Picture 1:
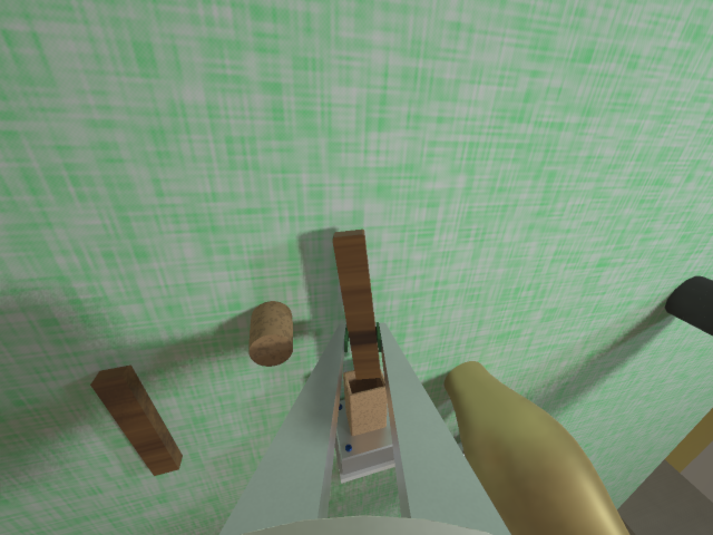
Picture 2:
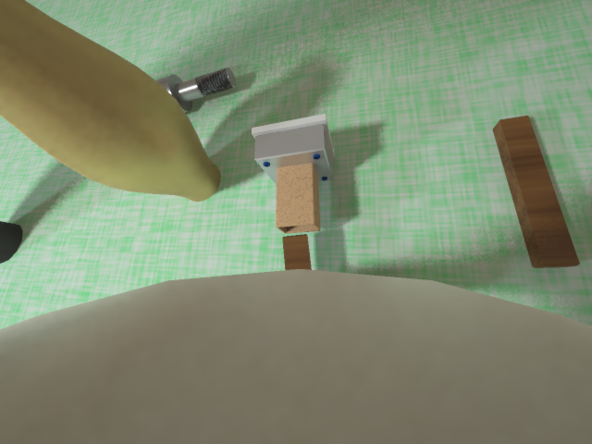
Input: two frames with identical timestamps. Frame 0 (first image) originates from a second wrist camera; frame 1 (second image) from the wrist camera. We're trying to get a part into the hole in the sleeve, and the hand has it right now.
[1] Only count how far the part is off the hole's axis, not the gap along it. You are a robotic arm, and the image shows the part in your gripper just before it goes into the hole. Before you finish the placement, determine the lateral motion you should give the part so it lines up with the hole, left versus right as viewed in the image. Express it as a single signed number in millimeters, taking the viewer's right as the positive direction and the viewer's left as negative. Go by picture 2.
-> +2.3 mm
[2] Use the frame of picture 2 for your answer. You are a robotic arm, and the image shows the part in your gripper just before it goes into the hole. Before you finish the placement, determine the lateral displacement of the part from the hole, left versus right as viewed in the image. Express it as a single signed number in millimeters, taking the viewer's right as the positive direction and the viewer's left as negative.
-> -2.3 mm
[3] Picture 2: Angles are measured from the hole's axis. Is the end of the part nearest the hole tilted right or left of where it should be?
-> left
